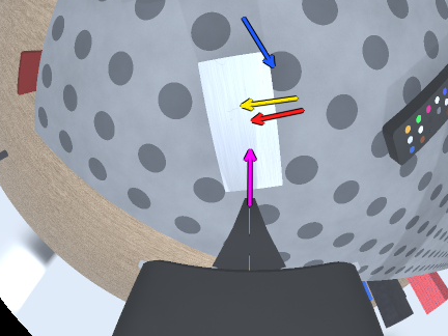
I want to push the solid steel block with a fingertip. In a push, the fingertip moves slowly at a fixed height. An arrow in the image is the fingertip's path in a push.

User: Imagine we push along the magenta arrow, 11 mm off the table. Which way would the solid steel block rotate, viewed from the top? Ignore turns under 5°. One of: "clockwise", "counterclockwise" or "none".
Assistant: none
